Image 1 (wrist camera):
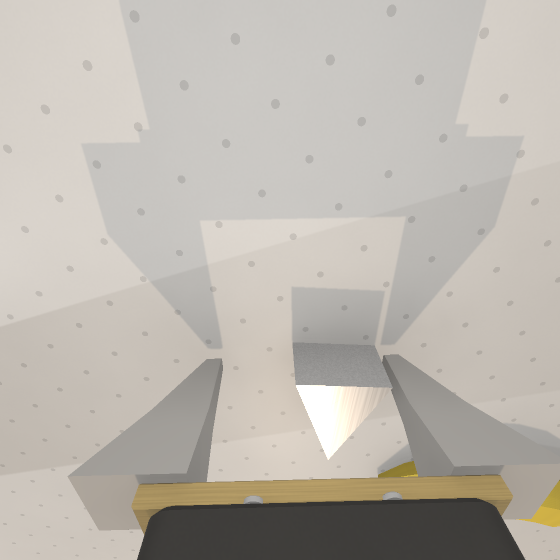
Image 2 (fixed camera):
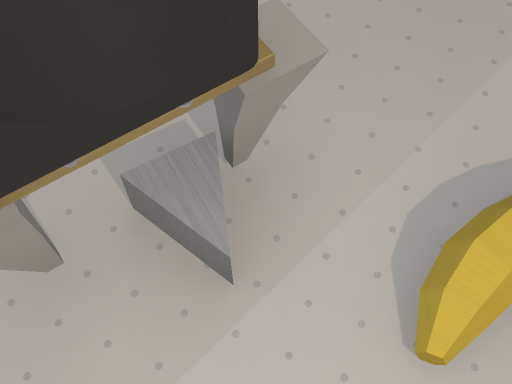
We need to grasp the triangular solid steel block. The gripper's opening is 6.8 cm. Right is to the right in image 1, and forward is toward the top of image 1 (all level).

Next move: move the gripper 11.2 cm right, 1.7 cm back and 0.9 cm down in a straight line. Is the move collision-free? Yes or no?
No
